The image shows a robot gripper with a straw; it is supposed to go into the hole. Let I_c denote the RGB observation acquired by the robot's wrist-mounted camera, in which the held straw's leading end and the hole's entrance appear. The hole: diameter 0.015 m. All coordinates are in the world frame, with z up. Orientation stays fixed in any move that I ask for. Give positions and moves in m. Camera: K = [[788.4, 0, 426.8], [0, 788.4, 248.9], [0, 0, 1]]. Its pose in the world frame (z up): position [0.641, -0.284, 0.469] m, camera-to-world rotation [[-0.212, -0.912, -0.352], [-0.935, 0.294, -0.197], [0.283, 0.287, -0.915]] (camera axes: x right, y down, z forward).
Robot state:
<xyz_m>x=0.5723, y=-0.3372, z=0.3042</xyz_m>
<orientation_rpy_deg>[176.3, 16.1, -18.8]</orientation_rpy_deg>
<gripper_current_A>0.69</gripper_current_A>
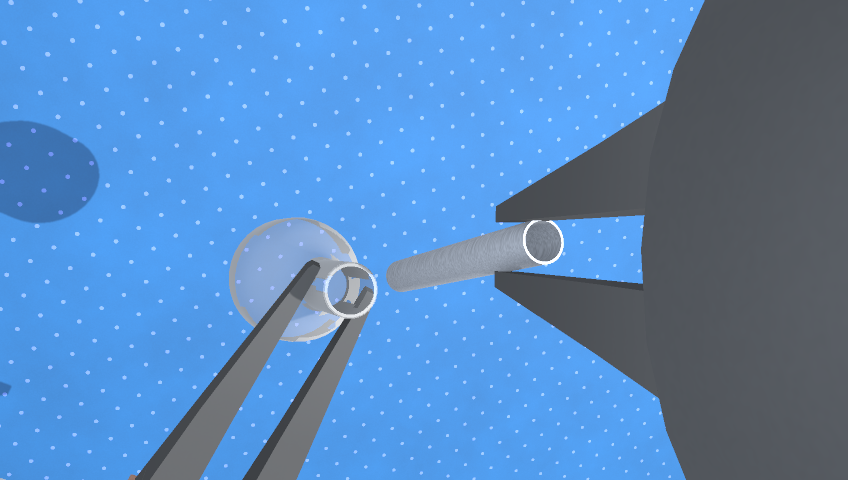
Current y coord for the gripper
-0.3372 m
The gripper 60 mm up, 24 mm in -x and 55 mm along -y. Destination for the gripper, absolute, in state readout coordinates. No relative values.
x=0.5483, y=-0.3922, z=0.3642
